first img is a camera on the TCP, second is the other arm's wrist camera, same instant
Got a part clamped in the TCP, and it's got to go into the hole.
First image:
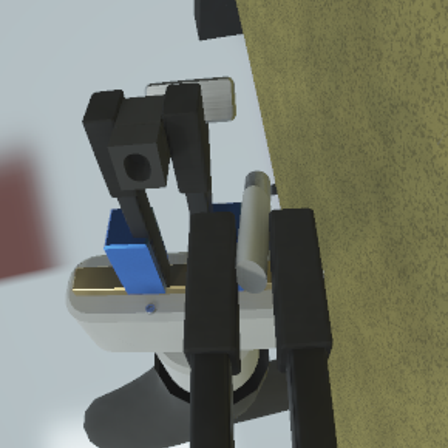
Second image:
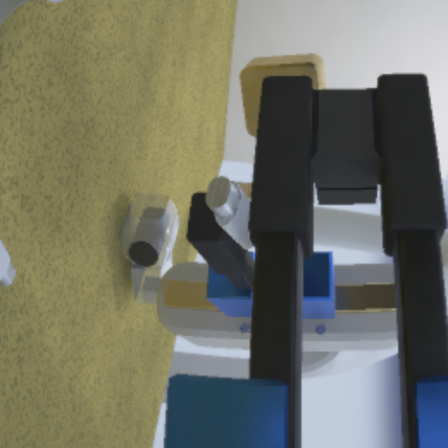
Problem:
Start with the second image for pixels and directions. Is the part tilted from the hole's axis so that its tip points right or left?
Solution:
left

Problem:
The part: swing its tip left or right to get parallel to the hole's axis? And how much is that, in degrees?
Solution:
5° right

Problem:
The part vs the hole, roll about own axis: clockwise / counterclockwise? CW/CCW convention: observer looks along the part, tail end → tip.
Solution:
counterclockwise

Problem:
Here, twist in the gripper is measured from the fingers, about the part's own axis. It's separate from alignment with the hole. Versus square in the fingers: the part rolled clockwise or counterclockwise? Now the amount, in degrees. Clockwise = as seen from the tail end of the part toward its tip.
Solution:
8° counterclockwise
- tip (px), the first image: [258, 183]
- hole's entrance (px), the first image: [137, 167]
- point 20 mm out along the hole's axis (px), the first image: [125, 225]
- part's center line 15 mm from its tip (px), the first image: [254, 228]
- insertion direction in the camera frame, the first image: [-0.05, -0.77, 0.64]
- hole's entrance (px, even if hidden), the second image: [346, 173]
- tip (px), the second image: [218, 191]
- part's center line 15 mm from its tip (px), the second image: [236, 213]
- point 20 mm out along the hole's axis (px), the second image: [347, 204]
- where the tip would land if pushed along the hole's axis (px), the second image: [211, 181]
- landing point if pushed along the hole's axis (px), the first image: [257, 166]
